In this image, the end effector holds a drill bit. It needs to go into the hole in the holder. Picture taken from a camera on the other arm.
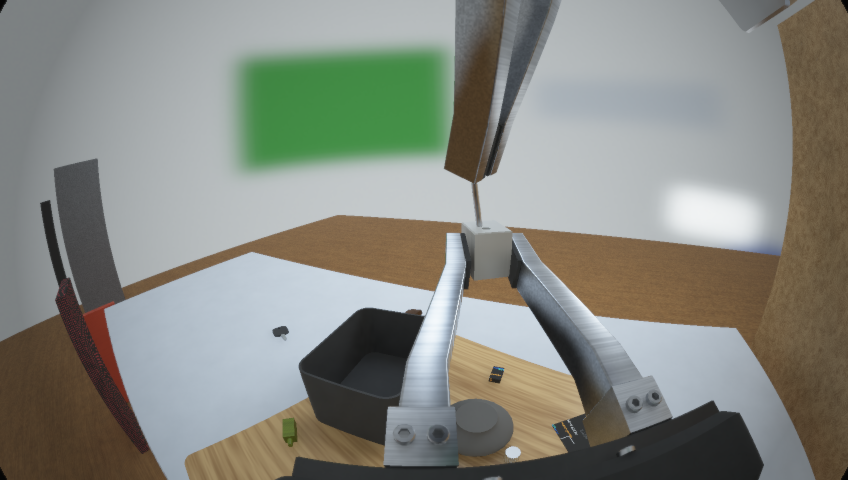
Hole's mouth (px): [486, 228]
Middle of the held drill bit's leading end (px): [479, 226]
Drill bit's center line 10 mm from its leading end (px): [477, 206]
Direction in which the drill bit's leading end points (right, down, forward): [0.17, 0.91, 0.38]
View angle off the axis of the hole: 75°
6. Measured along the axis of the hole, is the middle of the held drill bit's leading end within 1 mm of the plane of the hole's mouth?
Yes
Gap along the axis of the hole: 0.9 mm
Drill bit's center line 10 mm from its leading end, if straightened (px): [479, 205]
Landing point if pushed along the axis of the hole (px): [479, 227]
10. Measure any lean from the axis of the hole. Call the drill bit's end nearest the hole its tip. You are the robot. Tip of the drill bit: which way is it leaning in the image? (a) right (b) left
a
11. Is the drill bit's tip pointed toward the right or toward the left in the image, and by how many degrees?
Toward the right, 7°
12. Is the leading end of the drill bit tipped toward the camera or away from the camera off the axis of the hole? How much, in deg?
7° away
